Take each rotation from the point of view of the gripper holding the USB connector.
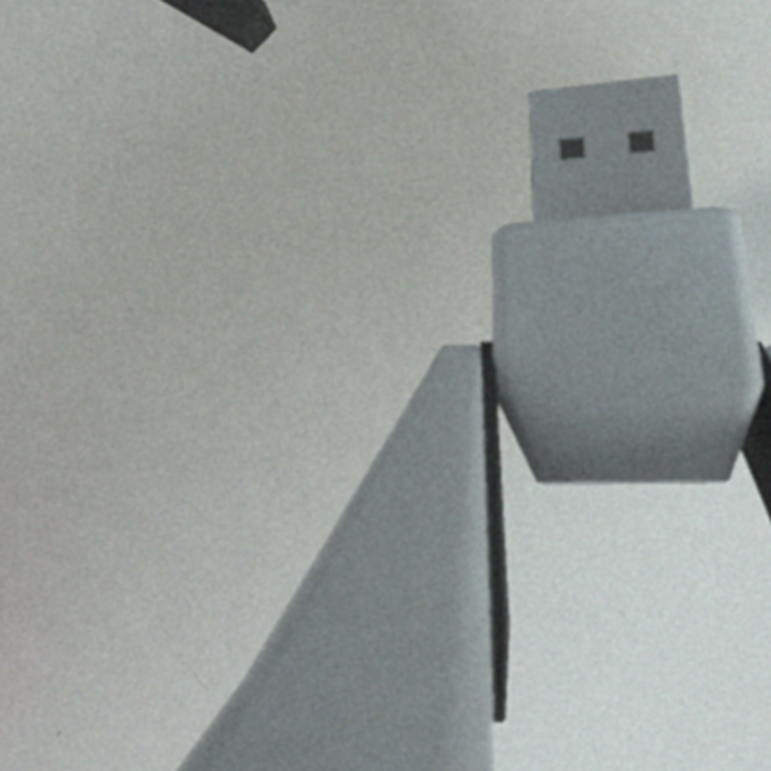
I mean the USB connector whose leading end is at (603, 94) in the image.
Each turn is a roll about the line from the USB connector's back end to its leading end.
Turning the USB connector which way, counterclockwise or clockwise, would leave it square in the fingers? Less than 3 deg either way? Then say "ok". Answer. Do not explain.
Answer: Clockwise
